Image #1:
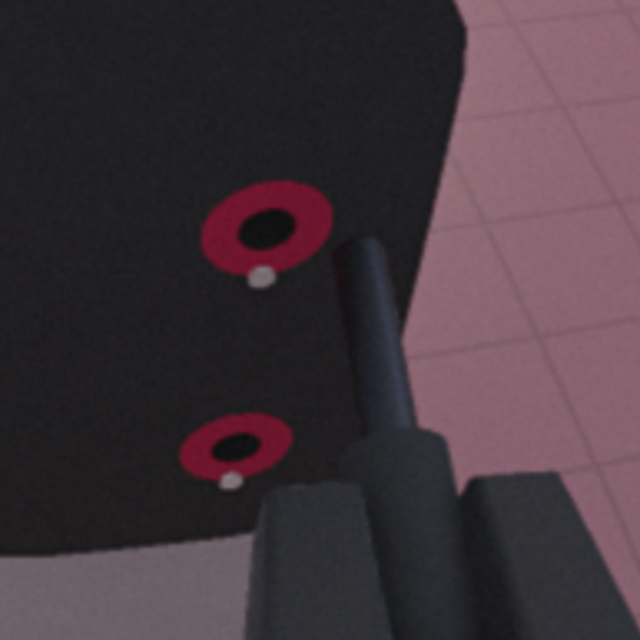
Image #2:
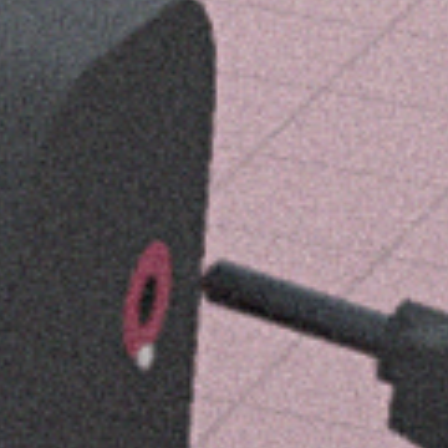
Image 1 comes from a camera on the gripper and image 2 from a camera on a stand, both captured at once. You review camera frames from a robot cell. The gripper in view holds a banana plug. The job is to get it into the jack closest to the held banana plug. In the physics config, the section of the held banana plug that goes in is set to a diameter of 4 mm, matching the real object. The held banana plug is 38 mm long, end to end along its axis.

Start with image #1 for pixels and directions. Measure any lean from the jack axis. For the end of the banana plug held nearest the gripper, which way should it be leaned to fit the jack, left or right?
right

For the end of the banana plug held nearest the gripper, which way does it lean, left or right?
left
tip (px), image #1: [356, 247]
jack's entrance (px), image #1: [267, 229]
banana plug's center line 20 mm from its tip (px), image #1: [398, 481]
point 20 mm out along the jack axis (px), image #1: [329, 443]
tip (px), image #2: [208, 278]
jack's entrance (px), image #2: [147, 299]
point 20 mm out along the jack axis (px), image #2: [365, 345]
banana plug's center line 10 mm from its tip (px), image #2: [311, 313]
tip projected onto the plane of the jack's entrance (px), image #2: [174, 271]
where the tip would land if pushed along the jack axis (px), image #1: [345, 216]

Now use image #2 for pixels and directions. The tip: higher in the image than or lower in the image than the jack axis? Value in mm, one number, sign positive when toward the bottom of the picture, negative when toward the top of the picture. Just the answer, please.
-2.8

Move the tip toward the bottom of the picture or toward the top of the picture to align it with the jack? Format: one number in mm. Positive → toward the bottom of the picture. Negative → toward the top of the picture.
2.8
